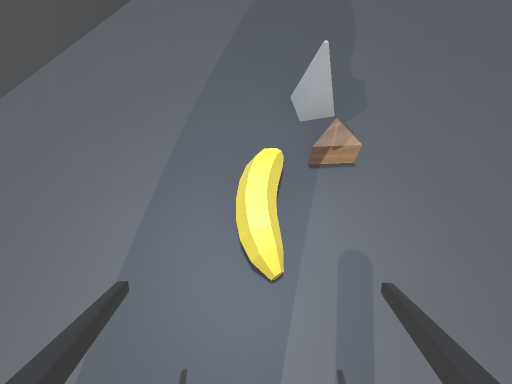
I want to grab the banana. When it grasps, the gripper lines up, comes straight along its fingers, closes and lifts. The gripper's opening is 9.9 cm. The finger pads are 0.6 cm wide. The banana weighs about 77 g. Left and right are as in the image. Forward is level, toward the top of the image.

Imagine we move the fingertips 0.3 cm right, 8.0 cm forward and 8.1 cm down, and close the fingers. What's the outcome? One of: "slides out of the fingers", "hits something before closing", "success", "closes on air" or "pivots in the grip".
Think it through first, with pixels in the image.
Open fingertips: [195, 204] and [322, 205]
Their height above the table: 3.9 cm
Way in: clear.
Between the pads: nothing. They close 0.9 cm short of it.
Answer: closes on air

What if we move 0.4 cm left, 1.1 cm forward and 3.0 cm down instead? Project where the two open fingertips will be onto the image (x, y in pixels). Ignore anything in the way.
[149, 277] and [345, 278]

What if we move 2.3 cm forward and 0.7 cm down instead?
[146, 236] and [363, 238]

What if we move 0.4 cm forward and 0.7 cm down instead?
[137, 279] and [372, 280]

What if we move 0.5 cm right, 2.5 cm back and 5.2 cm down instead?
[167, 360] and [363, 361]

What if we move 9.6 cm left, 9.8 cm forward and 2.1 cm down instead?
[26, 134] and [182, 135]

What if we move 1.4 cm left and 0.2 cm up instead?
[91, 284] and [348, 286]

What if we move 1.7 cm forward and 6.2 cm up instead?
[44, 151] and [465, 154]

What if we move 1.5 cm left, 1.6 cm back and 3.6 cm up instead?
[1, 318] and [391, 321]
